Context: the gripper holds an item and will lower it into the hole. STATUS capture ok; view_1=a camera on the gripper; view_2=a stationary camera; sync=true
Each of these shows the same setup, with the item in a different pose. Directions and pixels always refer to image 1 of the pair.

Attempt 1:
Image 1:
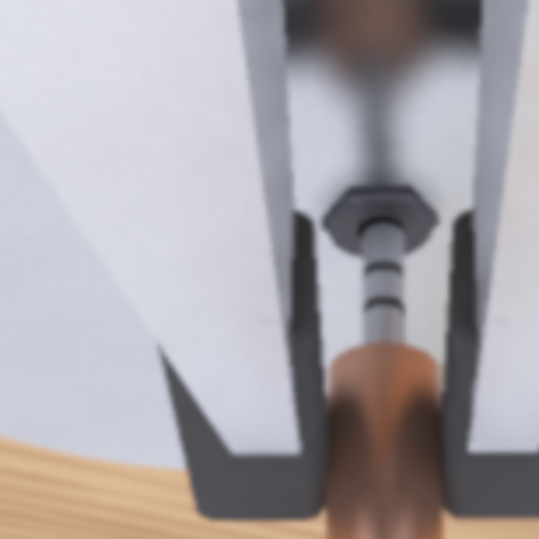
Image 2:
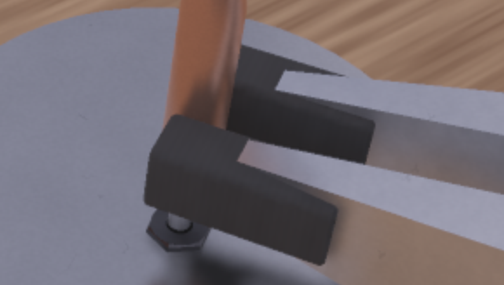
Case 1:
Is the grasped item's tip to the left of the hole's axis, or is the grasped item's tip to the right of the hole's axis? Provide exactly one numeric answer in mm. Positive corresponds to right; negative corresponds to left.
0
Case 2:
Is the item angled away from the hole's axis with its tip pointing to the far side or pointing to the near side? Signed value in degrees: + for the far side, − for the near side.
2
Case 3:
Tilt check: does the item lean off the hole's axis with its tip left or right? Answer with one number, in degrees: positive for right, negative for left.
1
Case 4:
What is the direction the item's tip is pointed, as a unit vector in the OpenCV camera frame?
[0.00, -0.88, 0.47]

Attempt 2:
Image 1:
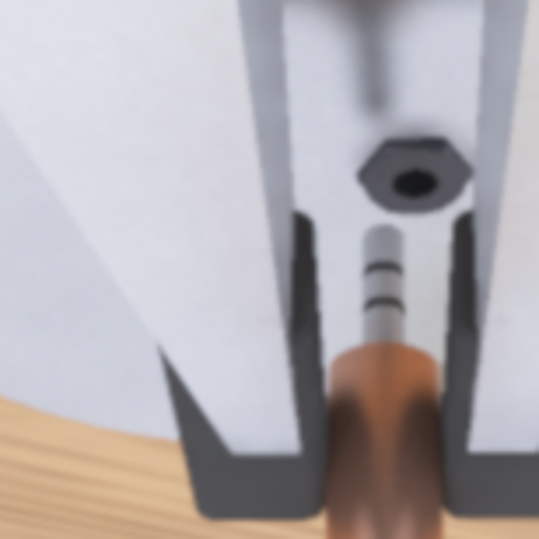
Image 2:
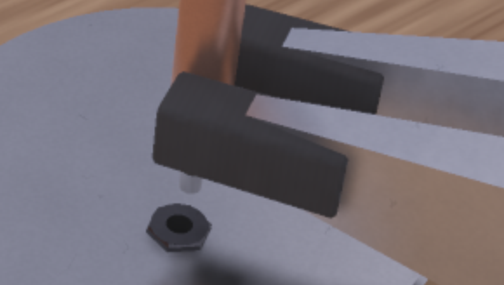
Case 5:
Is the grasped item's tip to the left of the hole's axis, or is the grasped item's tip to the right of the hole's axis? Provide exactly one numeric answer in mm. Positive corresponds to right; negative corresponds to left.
-3
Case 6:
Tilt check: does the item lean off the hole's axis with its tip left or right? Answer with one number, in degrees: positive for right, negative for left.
2
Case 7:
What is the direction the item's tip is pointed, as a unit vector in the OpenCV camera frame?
[0.00, -0.88, 0.47]

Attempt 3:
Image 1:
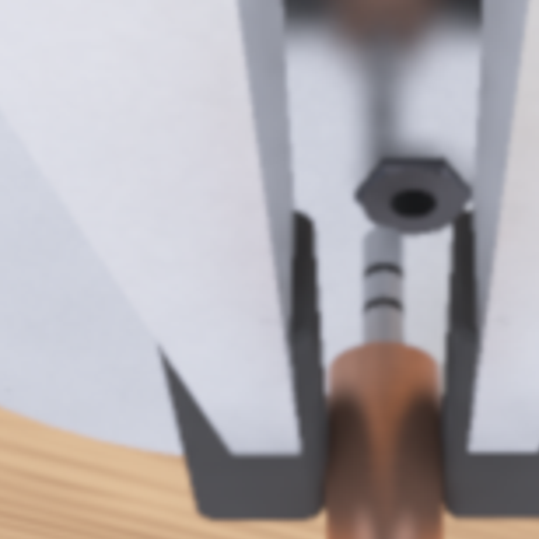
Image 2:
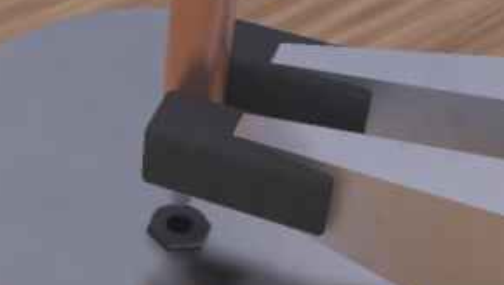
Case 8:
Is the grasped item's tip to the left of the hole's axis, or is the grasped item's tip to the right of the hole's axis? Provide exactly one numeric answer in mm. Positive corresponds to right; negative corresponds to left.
-3
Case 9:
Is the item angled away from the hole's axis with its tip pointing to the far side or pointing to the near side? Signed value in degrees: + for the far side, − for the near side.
1
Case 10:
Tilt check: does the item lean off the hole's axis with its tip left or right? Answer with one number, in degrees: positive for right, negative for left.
0
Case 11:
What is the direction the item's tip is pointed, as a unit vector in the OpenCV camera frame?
[0.00, -0.87, 0.49]

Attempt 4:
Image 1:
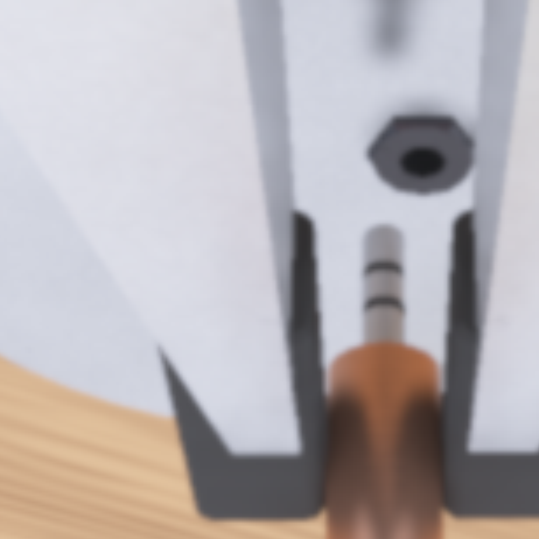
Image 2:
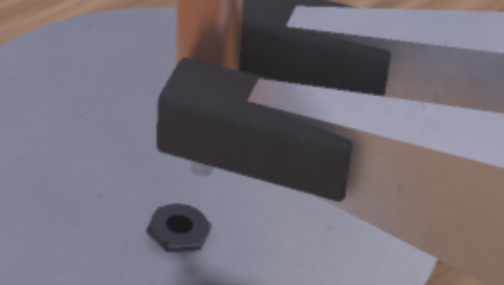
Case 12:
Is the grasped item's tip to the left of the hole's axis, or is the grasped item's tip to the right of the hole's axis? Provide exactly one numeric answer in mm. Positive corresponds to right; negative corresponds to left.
-3
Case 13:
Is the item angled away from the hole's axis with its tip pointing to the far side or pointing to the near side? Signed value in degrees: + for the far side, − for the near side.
-2
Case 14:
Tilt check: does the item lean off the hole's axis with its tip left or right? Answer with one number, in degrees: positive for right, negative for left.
-2
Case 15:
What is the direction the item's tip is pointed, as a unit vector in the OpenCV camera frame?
[0.00, -0.88, 0.47]
